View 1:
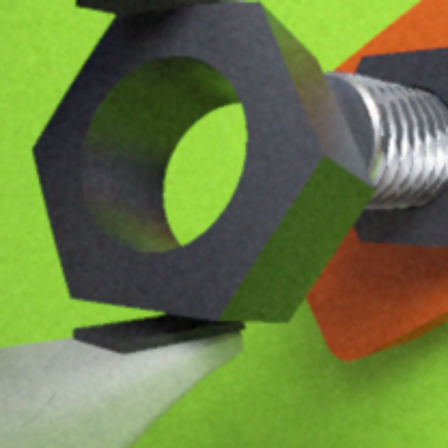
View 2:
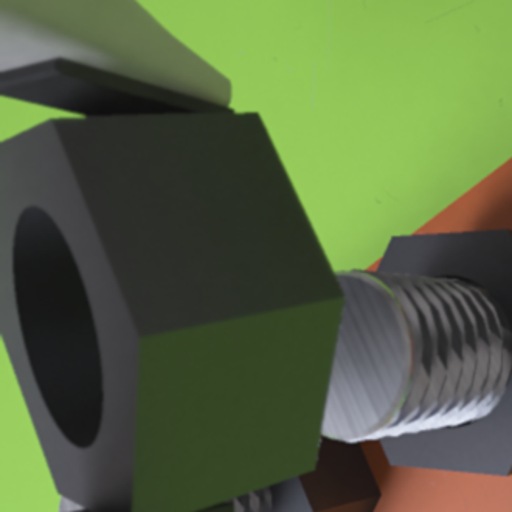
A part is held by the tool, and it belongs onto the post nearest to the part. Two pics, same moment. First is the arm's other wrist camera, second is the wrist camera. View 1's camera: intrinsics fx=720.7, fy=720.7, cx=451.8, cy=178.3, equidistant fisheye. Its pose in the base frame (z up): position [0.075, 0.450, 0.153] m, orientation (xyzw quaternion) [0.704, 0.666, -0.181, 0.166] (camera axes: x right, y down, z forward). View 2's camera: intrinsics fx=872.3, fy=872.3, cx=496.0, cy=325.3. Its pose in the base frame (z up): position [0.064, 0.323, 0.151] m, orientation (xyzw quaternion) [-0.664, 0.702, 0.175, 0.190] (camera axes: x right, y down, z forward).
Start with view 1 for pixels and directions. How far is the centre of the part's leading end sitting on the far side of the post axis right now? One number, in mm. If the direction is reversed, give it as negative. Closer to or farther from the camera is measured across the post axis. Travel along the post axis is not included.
0.9
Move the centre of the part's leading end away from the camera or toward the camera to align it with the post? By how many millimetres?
0.9 mm toward
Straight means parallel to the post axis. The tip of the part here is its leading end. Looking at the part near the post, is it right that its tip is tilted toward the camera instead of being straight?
No
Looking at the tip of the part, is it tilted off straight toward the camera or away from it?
Away
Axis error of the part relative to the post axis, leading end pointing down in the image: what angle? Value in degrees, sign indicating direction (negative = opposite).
12
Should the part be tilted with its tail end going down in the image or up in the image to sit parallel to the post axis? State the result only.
Down
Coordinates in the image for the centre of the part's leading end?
[233, 184]
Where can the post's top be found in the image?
[321, 140]
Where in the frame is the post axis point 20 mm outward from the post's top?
[215, 131]
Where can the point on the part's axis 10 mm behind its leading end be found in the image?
[192, 166]
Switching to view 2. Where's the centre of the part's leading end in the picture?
[241, 295]
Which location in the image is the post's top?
[338, 355]
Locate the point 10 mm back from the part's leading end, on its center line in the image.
[138, 314]
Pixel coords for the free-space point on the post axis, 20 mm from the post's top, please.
[197, 359]
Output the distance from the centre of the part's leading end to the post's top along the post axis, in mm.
15.7
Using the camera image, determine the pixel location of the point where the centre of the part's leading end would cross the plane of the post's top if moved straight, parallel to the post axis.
[346, 300]
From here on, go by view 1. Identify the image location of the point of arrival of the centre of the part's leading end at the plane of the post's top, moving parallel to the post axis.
[314, 184]
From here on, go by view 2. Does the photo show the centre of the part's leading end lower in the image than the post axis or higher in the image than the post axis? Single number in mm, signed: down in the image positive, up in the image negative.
-6.1
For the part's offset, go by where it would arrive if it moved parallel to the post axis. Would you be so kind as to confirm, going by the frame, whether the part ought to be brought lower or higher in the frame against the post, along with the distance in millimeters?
Lower, 6.1 mm
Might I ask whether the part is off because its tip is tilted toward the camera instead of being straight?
Yes
